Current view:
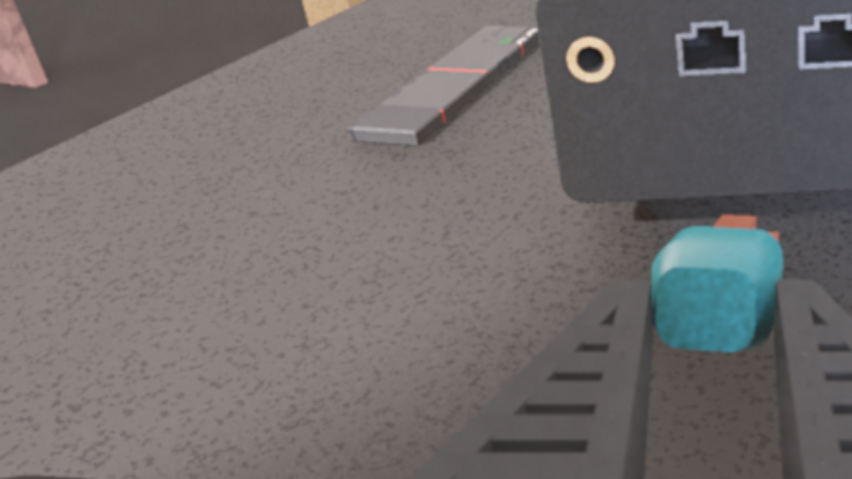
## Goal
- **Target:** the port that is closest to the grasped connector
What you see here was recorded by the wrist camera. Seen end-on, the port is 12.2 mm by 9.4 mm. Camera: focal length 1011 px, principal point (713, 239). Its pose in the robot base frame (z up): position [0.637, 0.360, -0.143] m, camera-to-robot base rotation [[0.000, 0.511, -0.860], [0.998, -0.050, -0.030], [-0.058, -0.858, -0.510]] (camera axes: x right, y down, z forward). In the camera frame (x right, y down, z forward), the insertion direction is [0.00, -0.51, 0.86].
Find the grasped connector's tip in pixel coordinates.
(738, 252)

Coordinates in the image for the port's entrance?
(711, 53)

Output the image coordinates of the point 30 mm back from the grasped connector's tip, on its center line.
(710, 301)

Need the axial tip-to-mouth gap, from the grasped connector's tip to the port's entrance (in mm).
77.1 mm

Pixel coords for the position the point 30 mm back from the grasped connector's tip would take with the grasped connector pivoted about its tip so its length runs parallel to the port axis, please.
(743, 380)

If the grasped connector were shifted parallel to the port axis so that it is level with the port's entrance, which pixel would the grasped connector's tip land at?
(730, 63)

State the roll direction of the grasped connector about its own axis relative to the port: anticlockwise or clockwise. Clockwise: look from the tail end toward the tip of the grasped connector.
Clockwise

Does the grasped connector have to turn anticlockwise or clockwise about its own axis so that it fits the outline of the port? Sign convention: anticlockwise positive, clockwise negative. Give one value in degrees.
3.3

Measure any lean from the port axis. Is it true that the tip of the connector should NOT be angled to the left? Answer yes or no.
no

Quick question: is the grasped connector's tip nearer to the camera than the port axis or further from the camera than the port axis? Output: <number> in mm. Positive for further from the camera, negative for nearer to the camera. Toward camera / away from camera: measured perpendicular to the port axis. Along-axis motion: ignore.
2.4

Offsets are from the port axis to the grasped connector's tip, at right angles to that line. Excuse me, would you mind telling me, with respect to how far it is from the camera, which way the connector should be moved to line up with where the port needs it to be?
Nearer the camera

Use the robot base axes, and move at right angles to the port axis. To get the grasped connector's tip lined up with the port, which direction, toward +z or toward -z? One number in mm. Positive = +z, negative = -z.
2.6

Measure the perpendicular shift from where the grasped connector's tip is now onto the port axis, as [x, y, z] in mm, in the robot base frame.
[0.0, -4.1, 2.6]

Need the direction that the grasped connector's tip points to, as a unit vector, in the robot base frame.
[-0.93, 0.12, -0.35]

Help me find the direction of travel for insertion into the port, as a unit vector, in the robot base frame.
[-1.00, 0.00, 0.00]

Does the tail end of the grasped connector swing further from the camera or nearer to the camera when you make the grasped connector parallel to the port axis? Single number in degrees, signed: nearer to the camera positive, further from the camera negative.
-20.2

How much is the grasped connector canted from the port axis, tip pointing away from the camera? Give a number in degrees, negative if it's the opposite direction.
20.2
